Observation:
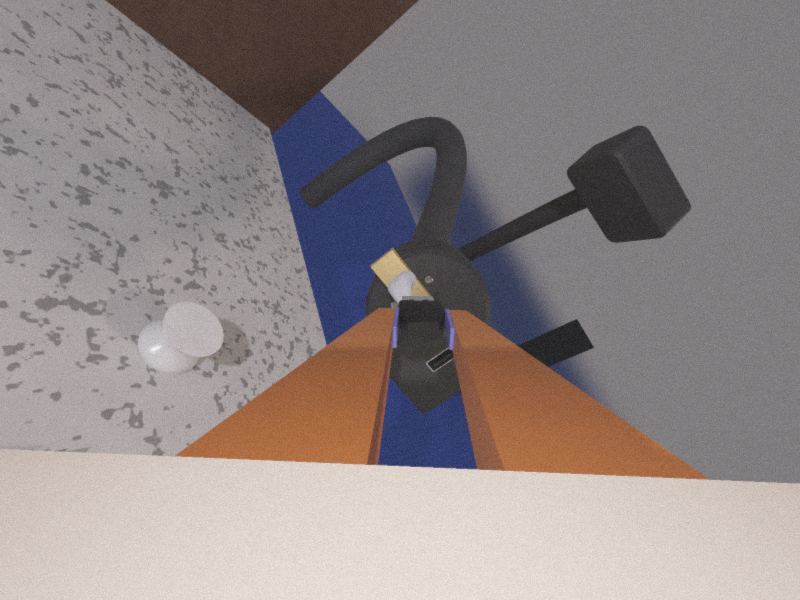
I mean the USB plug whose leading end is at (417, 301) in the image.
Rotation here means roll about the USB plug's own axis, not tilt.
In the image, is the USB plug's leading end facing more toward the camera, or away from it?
Away
